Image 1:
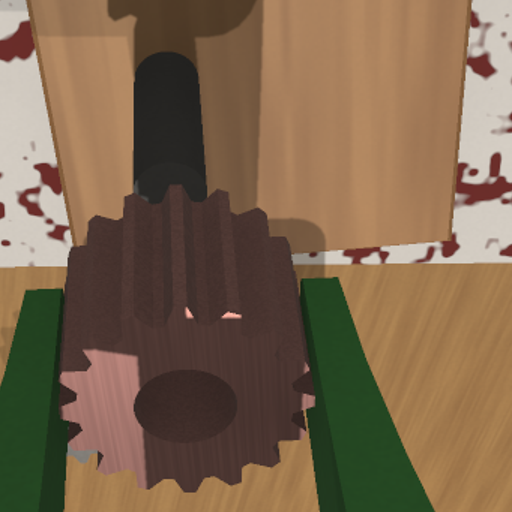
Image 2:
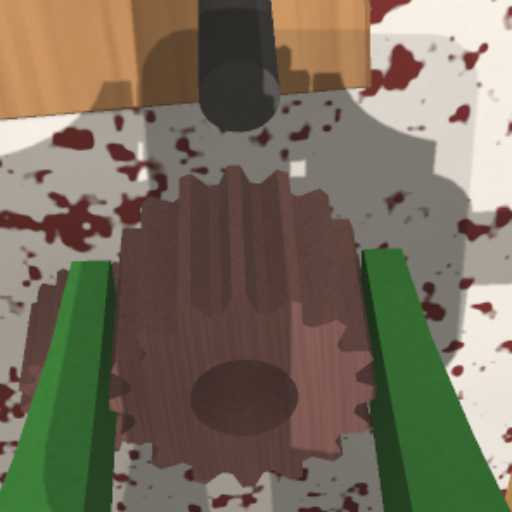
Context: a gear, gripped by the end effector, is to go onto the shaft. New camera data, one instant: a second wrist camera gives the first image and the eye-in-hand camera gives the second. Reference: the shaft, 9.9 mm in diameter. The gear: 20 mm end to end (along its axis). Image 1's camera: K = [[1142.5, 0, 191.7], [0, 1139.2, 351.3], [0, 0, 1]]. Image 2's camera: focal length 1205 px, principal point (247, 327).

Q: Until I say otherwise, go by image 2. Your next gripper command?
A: Move the gear 1 mm right and 5 mm towards the camera. Then push it straight on.
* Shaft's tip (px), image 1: (170, 194)
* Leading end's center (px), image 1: (180, 280)
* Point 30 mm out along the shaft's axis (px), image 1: (174, 344)
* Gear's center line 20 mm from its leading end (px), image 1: (185, 405)
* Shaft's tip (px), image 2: (239, 97)
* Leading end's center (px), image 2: (238, 264)
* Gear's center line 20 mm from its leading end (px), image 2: (244, 396)
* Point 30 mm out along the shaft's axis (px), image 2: (247, 253)
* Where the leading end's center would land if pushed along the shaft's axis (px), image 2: (233, 135)
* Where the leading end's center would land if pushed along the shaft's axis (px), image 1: (175, 159)
